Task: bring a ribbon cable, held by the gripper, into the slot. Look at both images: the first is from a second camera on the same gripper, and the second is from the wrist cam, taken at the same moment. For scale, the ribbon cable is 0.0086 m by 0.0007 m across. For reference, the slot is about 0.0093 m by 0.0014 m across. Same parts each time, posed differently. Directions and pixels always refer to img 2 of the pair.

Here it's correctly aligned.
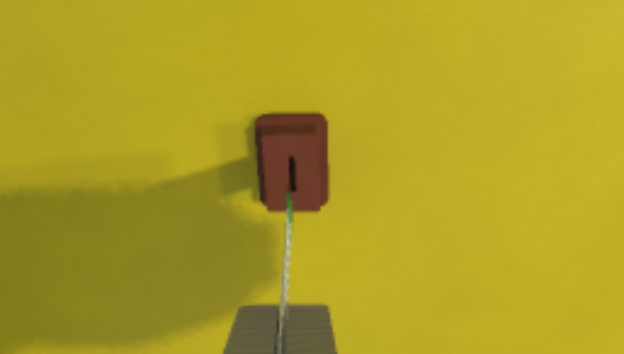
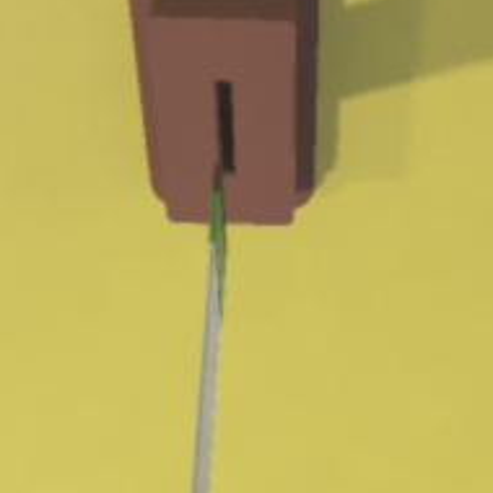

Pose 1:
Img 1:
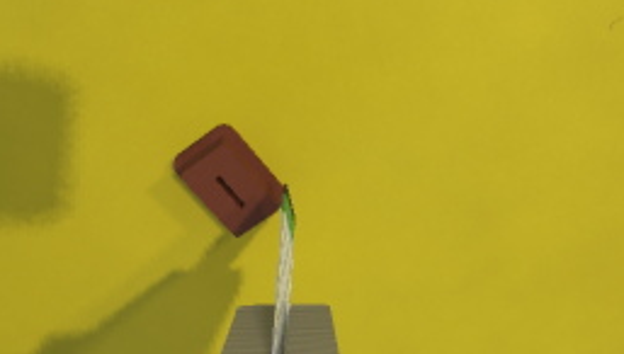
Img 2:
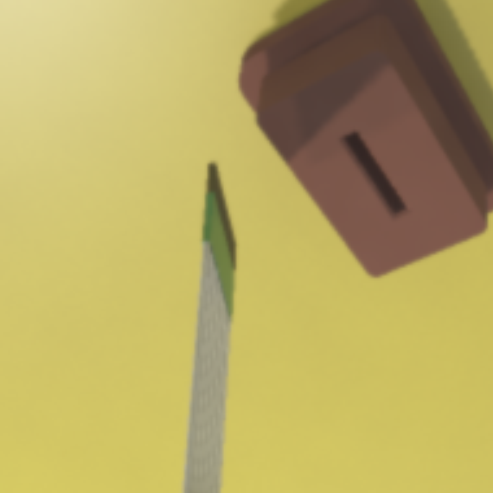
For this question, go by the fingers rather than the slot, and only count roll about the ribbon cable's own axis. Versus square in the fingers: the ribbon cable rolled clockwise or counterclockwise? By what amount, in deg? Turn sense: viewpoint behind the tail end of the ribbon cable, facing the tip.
counterclockwise, 9 deg
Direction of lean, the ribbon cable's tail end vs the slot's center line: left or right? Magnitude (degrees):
right, 4 deg
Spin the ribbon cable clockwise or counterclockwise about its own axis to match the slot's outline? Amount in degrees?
counterclockwise, 24 deg
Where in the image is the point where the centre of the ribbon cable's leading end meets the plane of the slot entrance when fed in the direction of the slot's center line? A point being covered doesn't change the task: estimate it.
[229, 167]
